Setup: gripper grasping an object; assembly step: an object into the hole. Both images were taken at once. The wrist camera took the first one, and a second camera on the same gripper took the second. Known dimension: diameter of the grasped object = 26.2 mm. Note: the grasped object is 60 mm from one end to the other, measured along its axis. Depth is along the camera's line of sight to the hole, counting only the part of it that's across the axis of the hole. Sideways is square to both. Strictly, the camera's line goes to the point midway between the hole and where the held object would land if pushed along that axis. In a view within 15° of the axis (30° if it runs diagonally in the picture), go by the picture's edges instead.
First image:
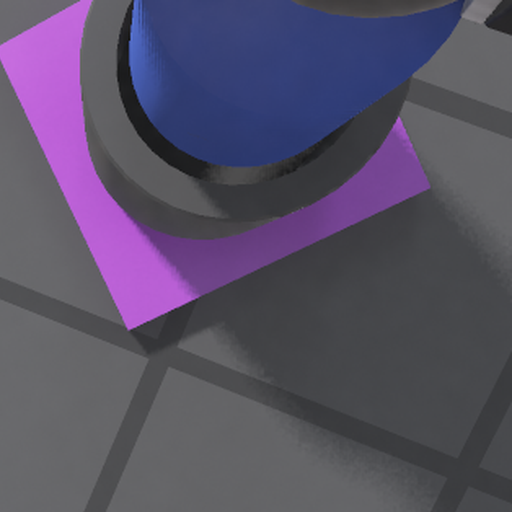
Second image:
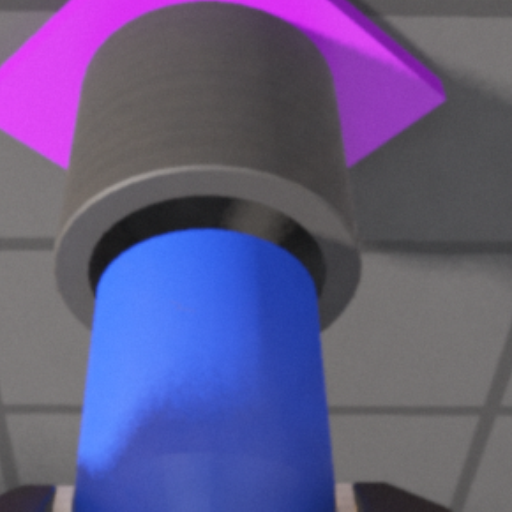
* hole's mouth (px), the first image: (243, 55)
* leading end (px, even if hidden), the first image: (247, 47)
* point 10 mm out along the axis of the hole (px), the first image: (260, 27)
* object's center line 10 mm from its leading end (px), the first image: (265, 17)
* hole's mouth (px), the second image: (207, 277)
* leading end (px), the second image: (206, 300)
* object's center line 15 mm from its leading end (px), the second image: (205, 413)
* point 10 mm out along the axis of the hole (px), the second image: (206, 347)
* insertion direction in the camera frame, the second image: [-0.01, -0.63, 0.78]
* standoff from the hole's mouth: 3 mm
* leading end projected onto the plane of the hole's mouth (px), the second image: (206, 278)
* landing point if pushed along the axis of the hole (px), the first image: (242, 56)
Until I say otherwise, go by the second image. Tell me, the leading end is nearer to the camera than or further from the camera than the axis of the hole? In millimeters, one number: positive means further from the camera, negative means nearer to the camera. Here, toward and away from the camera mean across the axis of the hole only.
0
